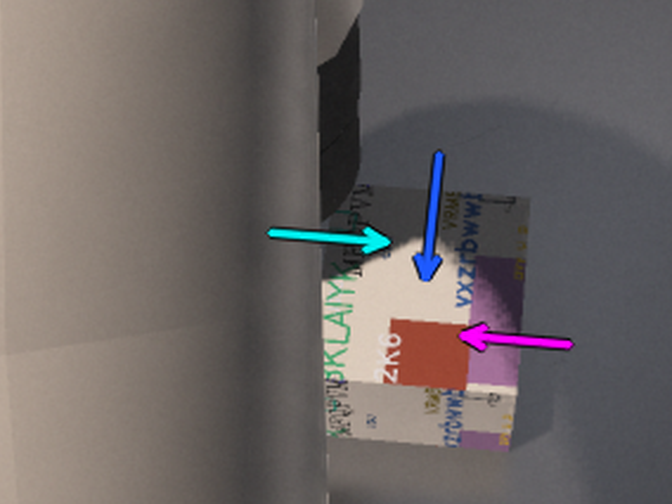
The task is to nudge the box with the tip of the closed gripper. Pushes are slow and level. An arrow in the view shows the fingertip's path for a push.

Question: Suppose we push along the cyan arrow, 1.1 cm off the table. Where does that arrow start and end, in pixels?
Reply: From [271, 232] to [385, 242]

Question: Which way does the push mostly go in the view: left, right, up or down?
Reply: right

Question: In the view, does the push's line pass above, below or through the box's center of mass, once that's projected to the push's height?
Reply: Above it

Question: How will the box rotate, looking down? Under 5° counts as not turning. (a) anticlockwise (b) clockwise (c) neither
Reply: b
